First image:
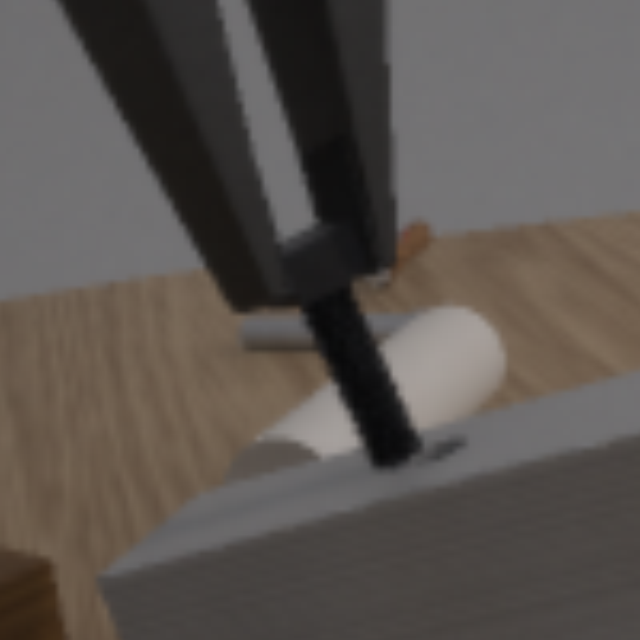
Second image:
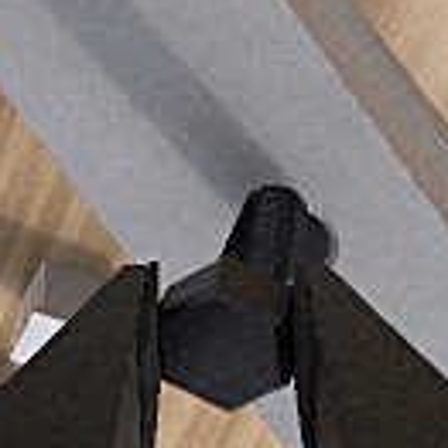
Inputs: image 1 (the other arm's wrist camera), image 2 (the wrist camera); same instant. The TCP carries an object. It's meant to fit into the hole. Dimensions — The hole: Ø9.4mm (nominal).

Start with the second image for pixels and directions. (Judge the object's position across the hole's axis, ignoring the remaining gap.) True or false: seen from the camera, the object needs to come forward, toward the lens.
False
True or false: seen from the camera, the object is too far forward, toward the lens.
True
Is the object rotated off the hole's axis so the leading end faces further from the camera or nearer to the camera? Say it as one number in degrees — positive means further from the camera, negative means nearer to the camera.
-3
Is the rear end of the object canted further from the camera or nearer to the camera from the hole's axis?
further
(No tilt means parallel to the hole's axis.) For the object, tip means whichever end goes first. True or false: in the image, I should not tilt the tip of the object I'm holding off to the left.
False
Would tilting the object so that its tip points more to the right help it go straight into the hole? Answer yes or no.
no
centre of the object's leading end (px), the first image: (397,456)
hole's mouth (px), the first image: (427,454)
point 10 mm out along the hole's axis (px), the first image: (401,386)
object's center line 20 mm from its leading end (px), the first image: (337,325)
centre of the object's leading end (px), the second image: (276,212)
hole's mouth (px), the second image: (290,246)
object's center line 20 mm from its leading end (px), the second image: (244,292)
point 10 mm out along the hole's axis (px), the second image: (286,282)
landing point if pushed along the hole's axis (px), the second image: (276,211)
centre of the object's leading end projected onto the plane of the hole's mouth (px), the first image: (399,460)
